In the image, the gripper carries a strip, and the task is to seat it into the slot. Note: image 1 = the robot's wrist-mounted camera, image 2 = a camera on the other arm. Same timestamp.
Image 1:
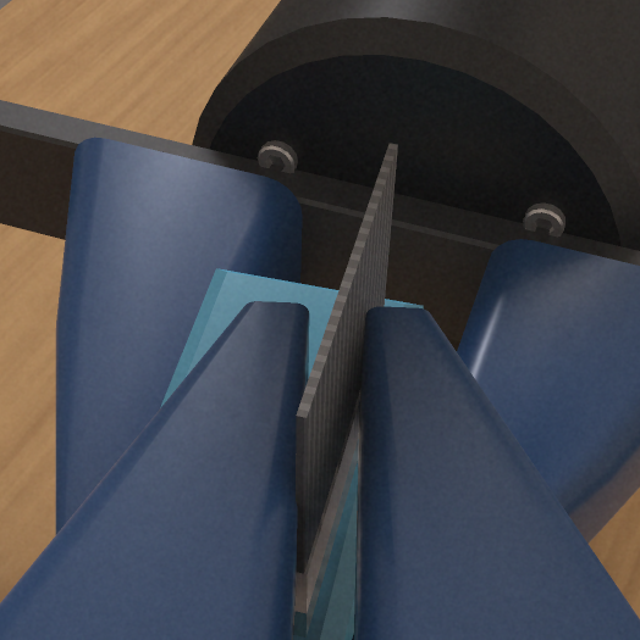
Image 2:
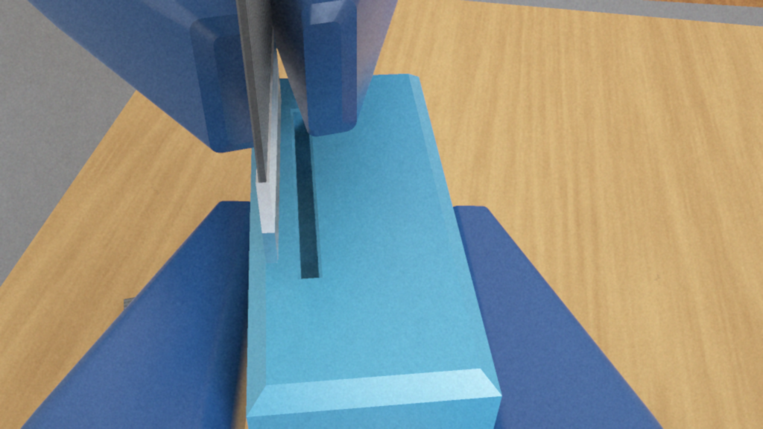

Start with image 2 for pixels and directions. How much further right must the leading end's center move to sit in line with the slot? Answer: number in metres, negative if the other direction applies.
0.0031
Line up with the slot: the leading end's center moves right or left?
right
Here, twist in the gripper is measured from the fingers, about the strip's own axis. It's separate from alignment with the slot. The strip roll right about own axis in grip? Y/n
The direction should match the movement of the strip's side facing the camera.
no
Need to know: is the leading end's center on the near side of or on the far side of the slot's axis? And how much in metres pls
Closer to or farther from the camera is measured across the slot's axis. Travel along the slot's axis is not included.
near side, 0.0001 m
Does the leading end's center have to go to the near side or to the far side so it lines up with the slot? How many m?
far side, 0.0001 m
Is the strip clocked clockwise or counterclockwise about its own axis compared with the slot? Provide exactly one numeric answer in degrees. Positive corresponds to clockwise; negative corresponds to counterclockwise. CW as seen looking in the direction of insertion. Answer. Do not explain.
2
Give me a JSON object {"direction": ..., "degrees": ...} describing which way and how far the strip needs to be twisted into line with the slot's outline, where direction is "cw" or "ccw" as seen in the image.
{"direction": "ccw", "degrees": 2}
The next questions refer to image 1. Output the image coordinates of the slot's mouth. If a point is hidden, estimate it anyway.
(303, 505)
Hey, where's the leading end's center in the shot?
(339, 498)
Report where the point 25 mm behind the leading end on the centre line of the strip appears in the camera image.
(350, 305)
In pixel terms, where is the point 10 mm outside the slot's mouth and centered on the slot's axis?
(303, 438)
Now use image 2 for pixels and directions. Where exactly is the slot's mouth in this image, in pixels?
(304, 183)
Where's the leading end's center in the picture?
(274, 171)
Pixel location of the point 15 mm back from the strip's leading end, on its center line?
(261, 47)
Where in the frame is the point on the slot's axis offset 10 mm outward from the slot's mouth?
(300, 107)
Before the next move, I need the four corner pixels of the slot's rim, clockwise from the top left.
(293, 110), (307, 109), (319, 275), (300, 276)
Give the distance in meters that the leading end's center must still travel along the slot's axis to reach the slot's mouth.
0.0020 m
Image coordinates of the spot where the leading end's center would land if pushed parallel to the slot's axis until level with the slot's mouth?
(275, 185)
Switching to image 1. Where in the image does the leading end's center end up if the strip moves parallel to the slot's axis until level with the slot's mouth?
(339, 511)
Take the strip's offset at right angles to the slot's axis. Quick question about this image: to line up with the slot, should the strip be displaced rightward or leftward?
It should be displaced leftward.
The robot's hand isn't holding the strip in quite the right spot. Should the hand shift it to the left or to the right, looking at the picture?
It should shift it to the left.
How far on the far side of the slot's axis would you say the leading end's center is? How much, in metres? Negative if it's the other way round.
-0.0005
